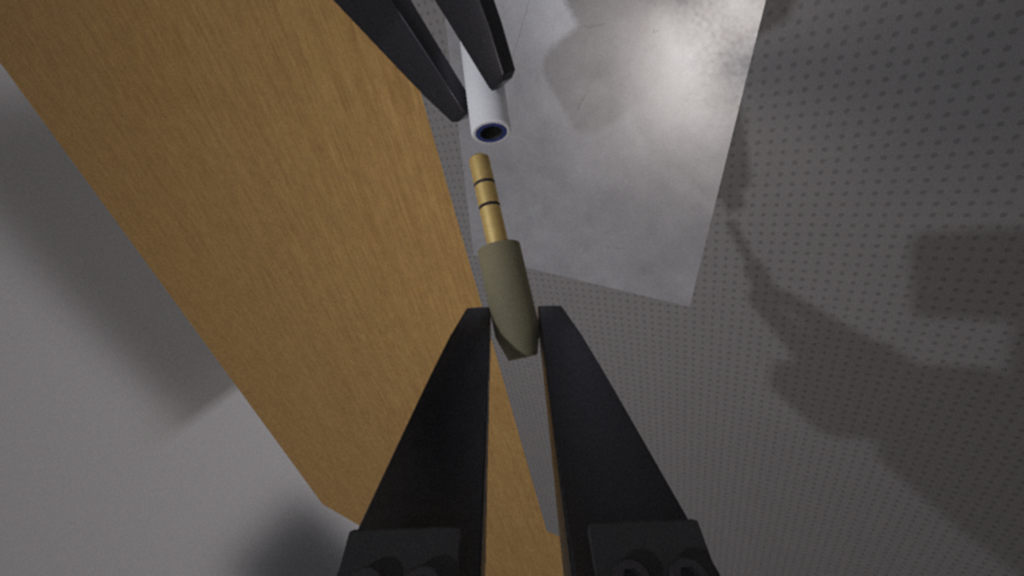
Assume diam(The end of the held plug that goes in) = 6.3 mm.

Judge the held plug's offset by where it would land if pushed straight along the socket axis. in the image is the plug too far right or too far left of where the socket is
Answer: too far left
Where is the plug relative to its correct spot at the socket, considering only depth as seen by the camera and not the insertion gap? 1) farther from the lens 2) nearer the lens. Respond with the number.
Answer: 1
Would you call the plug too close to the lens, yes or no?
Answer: No
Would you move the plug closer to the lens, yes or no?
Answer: Yes
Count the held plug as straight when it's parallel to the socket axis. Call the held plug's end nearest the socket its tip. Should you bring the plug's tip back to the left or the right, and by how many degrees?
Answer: The right, 5°
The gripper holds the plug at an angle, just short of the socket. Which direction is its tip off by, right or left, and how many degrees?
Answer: Left, 5 degrees
